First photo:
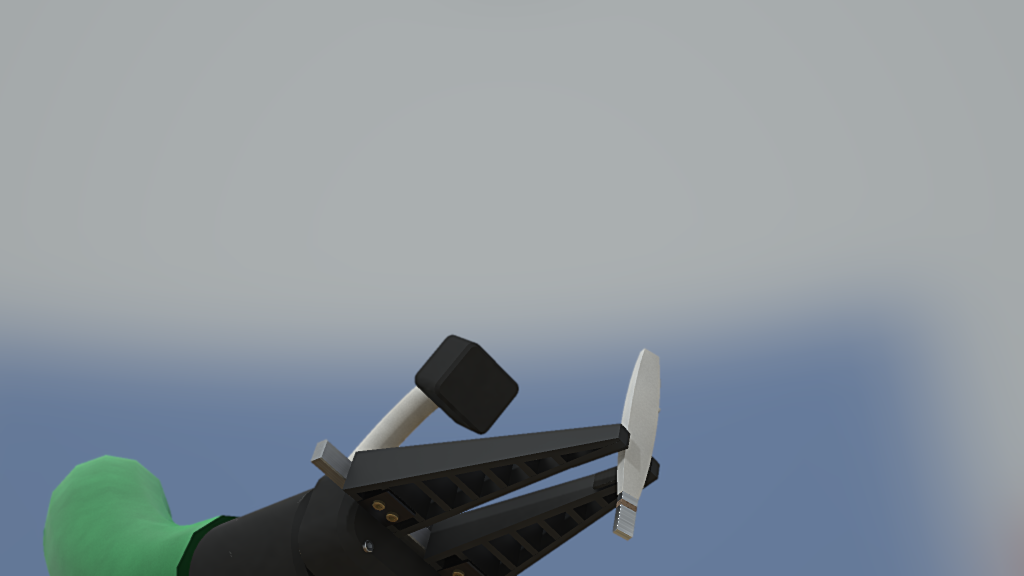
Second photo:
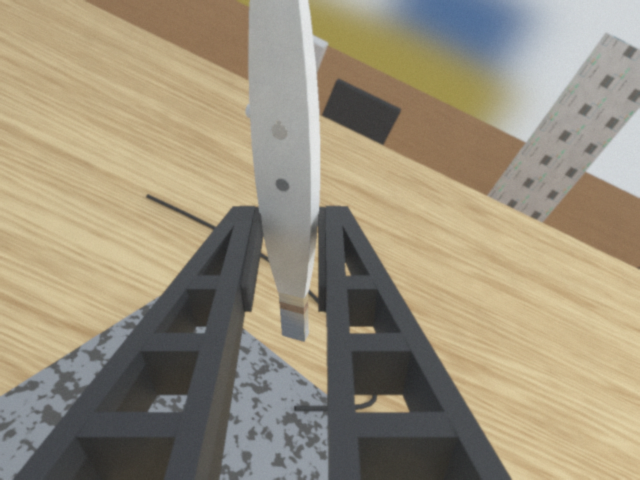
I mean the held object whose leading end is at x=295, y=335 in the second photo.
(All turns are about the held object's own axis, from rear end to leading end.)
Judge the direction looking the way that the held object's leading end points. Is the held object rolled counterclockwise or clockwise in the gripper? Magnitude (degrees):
19° clockwise

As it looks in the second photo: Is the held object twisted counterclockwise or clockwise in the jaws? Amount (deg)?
19° clockwise

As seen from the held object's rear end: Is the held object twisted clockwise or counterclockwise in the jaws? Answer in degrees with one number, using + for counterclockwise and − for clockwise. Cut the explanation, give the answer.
-19
